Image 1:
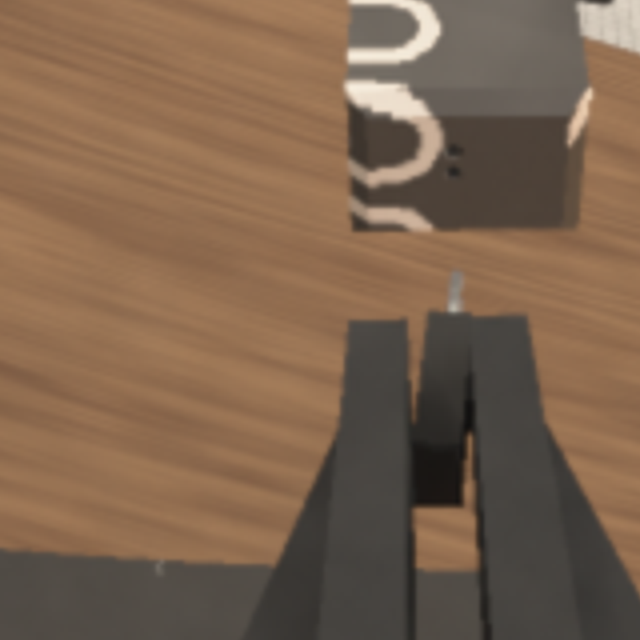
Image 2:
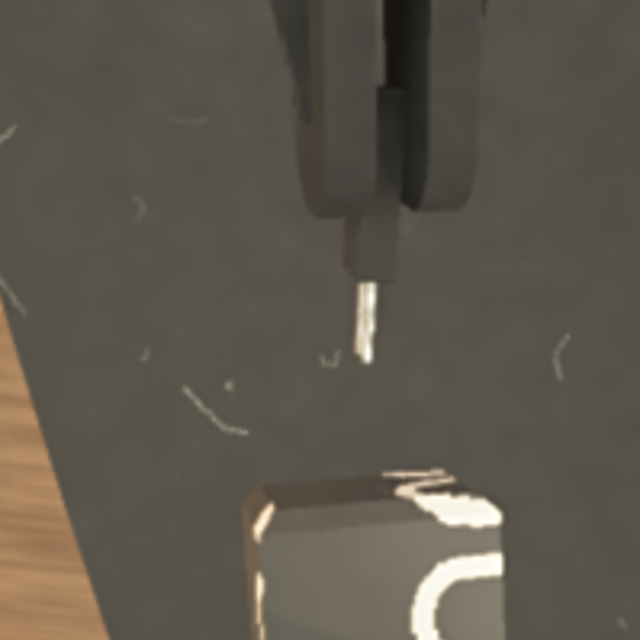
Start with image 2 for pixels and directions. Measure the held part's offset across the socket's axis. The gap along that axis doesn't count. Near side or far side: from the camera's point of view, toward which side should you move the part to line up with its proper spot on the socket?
Near side

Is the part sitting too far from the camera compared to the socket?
Yes

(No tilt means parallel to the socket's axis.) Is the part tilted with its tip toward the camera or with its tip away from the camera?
It's tilted 11° with its tip away from the camera.

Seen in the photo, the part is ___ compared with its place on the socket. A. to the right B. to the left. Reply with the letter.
B

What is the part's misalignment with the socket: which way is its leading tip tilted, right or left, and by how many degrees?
Left, 7 degrees
